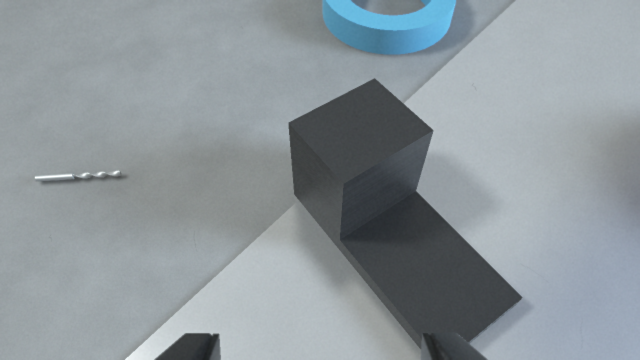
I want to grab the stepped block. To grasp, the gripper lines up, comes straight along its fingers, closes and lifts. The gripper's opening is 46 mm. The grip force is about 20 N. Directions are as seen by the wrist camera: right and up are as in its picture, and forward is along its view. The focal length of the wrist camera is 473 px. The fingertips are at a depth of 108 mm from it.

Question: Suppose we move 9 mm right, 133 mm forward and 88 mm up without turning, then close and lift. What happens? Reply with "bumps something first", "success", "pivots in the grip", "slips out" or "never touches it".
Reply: never touches it
